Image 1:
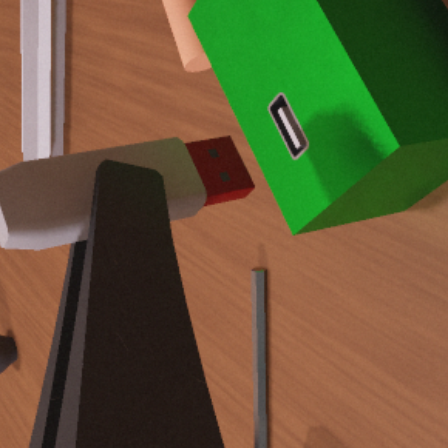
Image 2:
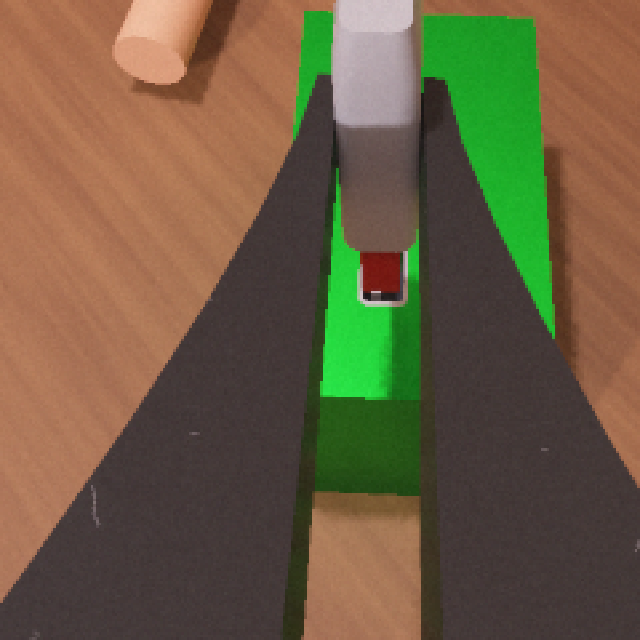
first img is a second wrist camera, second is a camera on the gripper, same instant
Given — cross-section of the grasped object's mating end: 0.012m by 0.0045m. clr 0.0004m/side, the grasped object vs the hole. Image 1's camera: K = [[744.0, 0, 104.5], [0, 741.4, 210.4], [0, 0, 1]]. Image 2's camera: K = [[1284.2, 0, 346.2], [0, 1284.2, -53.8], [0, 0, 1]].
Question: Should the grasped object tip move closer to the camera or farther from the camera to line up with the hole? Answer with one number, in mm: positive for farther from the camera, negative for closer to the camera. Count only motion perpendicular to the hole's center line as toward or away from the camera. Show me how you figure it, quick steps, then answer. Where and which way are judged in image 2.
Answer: Image 2: tip at (382,246), hole at (384,257)
Image 1: tip at (238,166), hole at (288,125)
Let g be the gap along the axis, d the offset away from image 2's camera, and s the offset to the right in image 2
s ≈ -0.3 mm
In image 2 it looks 1.3 mm out along the axis: 0.48 g + 0.88 d = 1.3
In image 1 it looks 10.2 mm out along the axis: 0.77 g + 0.32 d - 0.56 s = 10.2
Solving: g = 16.1 mm, d = -7.3 mm
=> 7.3

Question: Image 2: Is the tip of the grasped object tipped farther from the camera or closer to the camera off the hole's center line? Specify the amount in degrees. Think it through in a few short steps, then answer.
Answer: If it were straight, the grasped object would be seen about 29° from end-on
It's seen about 28° from end-on
Its back end leans 29 - 28 = 1° closer to the camera, so its tip points farther from the camera
=> 1 degree farther

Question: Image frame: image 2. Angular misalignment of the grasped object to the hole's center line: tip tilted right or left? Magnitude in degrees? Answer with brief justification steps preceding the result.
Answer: Tip at (382,246)
30 mm back along its center line: (379,104)
If it were straight, that would be at (384,100)
The difference has a component of 4.7 px left
At about 9.8 px/mm, that's 4.7 / 9.8 = 0.5 mm
Its back end leans asin(0.5 / 30) = 1° that way, so its tip points right
=> 1 degree right

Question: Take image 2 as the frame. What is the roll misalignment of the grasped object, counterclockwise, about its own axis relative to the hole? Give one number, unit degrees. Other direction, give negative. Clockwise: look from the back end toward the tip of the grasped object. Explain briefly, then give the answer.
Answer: Across its tip, its midline runs from (363,245) to (401,246)
Matched to the hole, that would run from (363,245) to (401,246)
So it's rolled about 0°
=> 0

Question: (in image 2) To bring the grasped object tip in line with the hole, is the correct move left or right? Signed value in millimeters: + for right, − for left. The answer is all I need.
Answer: 0.3
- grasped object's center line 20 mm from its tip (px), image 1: (149,183)
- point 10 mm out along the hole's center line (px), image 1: (249,131)
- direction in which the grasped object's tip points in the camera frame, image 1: [0.89, -0.18, 0.42]
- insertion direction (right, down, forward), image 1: [0.89, -0.16, 0.43]
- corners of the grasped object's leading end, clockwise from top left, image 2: (365,201), (402,202), (400,293), (361,292)
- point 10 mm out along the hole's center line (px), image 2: (384,218)
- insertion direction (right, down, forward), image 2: [0.01, 0.67, 0.74]
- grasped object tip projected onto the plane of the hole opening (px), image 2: (381,308)
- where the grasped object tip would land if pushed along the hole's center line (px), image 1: (302,156)

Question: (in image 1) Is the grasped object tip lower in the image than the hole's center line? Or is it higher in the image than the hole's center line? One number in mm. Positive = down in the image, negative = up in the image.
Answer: 6.6

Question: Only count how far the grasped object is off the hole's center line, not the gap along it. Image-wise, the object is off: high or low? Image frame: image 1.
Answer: Low

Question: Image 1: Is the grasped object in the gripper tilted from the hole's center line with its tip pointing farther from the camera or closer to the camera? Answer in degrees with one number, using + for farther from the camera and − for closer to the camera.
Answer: 0

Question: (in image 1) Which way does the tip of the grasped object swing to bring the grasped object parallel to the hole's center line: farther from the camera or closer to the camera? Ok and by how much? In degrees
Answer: 0 degrees
